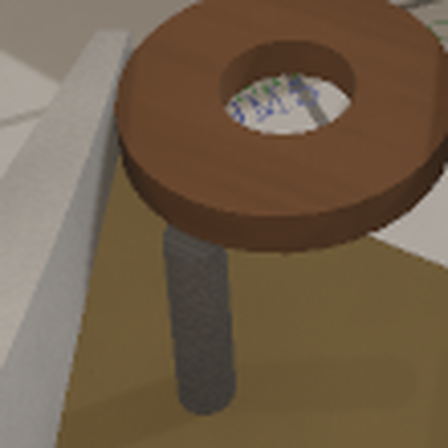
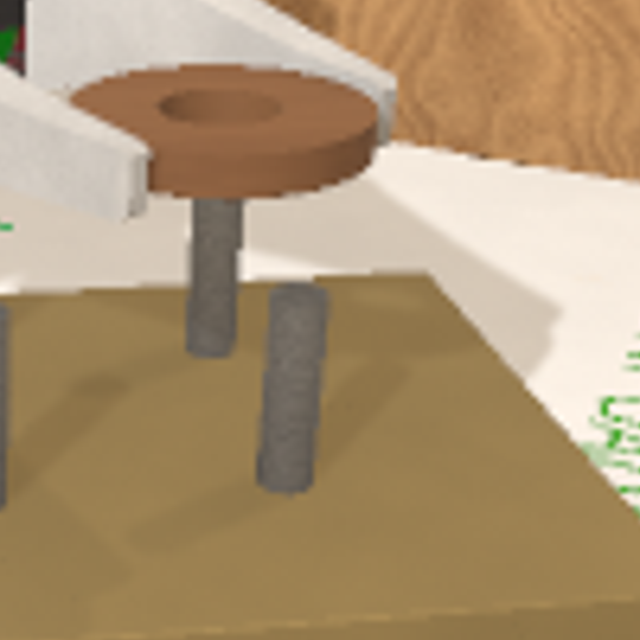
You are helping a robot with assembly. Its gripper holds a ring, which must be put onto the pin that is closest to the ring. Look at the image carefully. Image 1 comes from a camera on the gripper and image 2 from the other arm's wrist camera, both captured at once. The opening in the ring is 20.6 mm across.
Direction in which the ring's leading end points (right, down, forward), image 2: [0.02, 0.90, 0.44]
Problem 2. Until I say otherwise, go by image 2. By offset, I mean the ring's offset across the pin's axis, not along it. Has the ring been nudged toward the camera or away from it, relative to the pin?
Toward it
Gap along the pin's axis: 28.6 mm
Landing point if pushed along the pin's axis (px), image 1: (293, 258)
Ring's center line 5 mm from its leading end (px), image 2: (219, 120)
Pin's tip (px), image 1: (194, 235)
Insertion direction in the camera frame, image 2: [0.00, 0.89, 0.46]
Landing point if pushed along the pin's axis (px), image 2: (208, 307)
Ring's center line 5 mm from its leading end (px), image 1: (287, 95)
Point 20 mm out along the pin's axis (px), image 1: (186, 142)
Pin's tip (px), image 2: (300, 294)
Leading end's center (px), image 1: (288, 121)
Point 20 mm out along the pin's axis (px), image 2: (309, 186)
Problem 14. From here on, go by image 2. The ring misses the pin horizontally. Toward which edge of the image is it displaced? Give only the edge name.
left
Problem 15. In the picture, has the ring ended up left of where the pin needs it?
Yes
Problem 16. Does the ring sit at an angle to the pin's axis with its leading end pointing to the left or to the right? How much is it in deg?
Right, 1 deg
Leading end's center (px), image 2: (218, 149)
